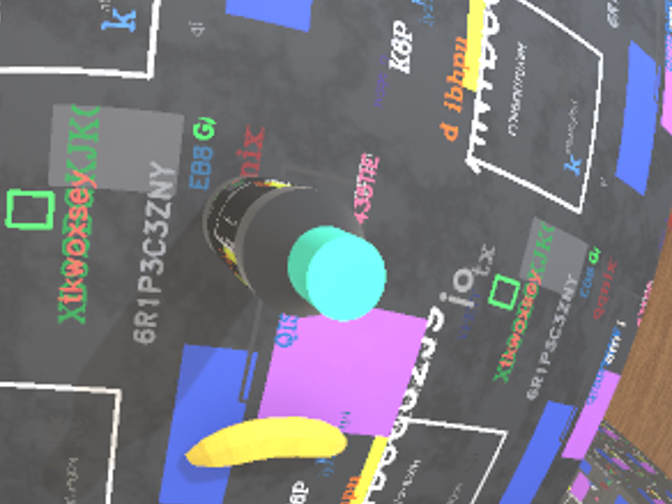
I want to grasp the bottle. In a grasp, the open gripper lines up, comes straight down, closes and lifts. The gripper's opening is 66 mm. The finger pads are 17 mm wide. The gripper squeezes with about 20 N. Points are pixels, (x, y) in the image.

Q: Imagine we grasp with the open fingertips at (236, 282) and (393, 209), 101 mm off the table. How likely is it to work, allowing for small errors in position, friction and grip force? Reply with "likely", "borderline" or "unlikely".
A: likely
